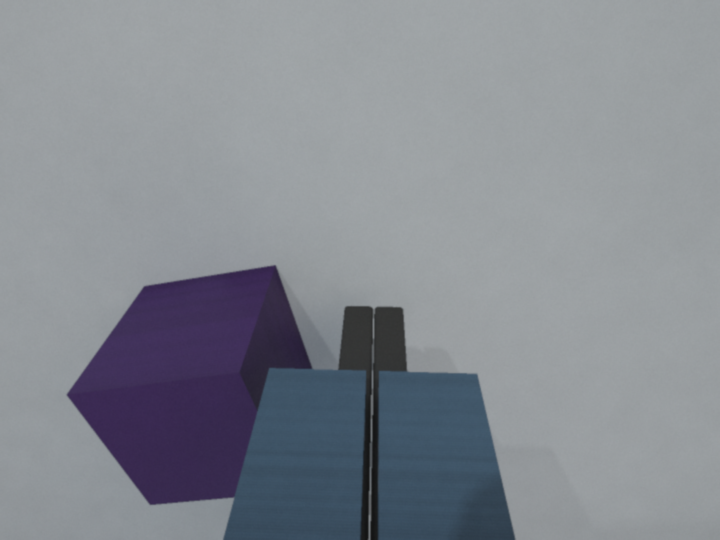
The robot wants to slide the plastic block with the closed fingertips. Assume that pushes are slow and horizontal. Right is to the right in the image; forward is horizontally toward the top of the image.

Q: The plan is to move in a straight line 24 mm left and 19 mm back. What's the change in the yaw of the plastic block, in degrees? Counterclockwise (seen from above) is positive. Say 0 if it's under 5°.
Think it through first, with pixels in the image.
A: The push goes from [373, 339] to [277, 393].
In the image, it goes mostly left.
The center of mass is at [214, 381]. Projected to the push's height, it's at [218, 372].
The push's line passes below the center of mass.
Pushing left, below the center of mass, turns it clockwise.
Answer: -12
